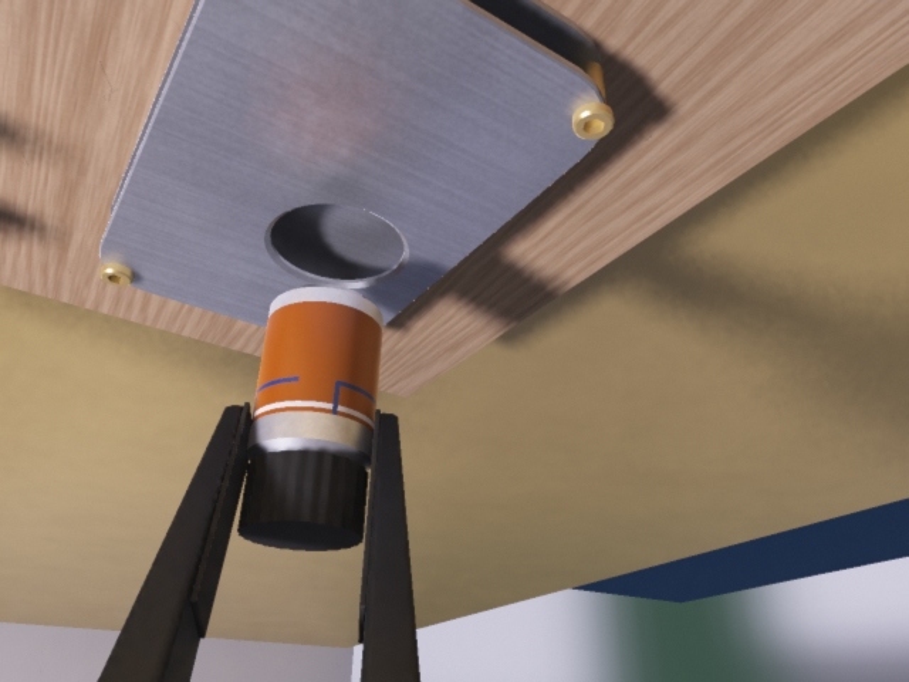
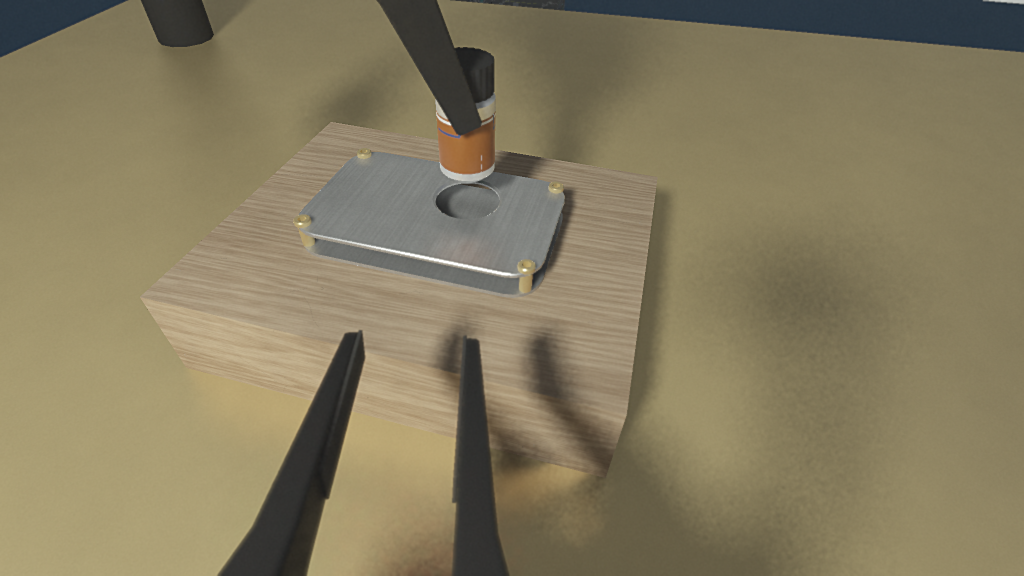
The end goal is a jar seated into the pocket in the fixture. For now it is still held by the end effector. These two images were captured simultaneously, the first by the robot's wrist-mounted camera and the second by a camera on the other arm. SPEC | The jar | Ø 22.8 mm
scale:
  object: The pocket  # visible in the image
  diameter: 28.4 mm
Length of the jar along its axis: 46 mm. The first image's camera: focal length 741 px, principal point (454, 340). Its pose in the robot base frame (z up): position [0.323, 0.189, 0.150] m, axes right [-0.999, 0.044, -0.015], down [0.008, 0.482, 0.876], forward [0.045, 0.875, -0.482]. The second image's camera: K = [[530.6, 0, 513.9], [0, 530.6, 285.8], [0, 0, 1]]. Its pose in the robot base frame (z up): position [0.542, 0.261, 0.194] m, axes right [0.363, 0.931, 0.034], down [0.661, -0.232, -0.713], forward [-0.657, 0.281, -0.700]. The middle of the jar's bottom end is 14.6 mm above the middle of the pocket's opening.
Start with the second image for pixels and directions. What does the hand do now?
It's lined up and straight, so push it straight in.
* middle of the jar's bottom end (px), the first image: (328, 308)
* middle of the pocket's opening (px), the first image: (337, 249)
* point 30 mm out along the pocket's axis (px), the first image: (323, 376)
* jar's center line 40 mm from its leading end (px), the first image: (305, 501)
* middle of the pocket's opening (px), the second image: (467, 198)
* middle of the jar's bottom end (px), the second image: (467, 169)
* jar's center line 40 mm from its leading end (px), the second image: (465, 75)
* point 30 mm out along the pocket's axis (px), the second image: (465, 135)
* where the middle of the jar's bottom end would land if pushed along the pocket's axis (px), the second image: (468, 198)
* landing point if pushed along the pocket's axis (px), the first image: (334, 250)
